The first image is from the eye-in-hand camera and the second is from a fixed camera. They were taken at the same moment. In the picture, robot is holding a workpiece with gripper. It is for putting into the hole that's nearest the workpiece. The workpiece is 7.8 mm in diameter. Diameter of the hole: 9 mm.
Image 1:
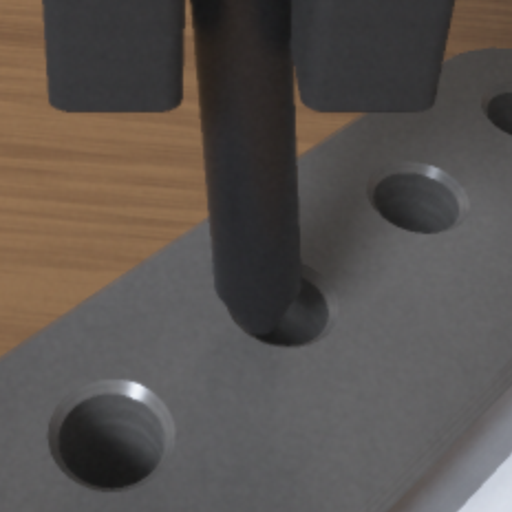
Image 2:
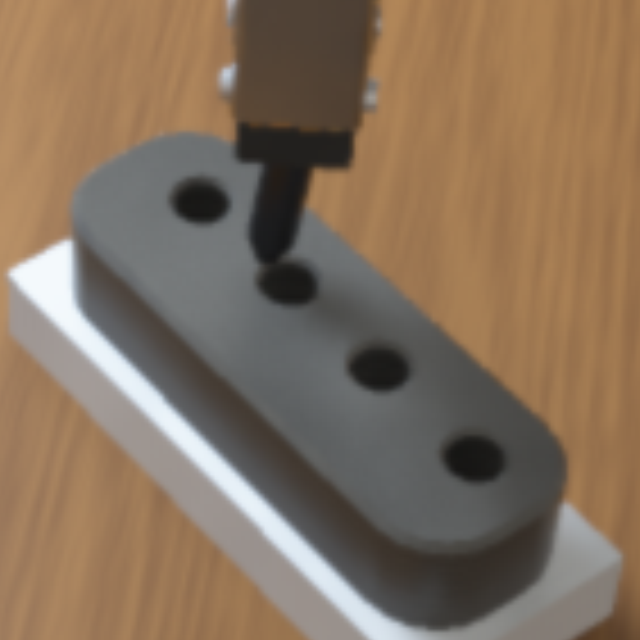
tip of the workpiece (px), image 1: (260, 321)
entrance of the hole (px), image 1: (282, 301)
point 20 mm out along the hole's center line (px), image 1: (307, 144)
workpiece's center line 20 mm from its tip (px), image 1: (249, 140)
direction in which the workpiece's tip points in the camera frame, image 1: [0.10, 0.87, 0.48]
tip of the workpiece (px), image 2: (265, 259)
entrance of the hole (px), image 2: (289, 280)
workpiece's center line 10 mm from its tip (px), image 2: (277, 209)
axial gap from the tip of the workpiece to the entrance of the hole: 2 mm
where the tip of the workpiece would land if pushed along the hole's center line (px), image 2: (265, 266)
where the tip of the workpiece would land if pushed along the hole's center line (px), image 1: (258, 333)
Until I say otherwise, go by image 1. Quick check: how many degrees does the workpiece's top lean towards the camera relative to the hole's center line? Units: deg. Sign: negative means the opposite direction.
-6
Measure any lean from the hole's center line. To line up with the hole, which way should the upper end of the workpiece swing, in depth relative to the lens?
Toward the lens
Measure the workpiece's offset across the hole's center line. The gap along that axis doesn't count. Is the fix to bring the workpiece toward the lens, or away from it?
Away from the lens, 4 mm.
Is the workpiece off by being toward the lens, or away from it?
Toward the lens, 4 mm.
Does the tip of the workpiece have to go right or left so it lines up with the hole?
right
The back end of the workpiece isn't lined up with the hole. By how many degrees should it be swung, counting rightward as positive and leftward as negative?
+9°
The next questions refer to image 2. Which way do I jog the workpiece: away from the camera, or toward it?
toward
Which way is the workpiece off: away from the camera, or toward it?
away
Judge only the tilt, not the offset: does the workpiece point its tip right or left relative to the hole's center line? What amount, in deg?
8 deg left
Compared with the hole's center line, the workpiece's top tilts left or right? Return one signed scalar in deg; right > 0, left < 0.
8
